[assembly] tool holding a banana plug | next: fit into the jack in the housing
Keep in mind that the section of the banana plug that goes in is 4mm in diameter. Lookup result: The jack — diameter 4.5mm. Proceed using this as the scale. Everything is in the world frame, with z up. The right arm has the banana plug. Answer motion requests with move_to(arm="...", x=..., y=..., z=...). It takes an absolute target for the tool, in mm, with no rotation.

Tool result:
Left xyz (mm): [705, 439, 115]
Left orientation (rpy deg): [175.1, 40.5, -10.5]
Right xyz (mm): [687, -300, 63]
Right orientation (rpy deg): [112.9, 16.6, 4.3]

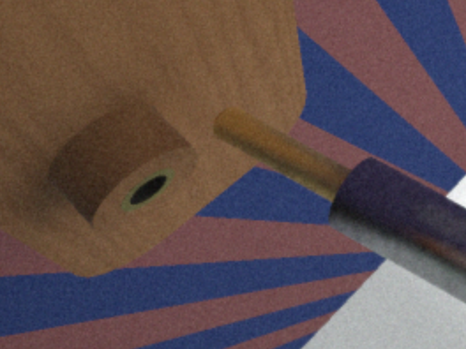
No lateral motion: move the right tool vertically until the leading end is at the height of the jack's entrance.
move_to(arm="right", x=687, y=-300, z=62)

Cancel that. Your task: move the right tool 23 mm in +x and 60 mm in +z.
move_to(arm="right", x=710, y=-300, z=123)
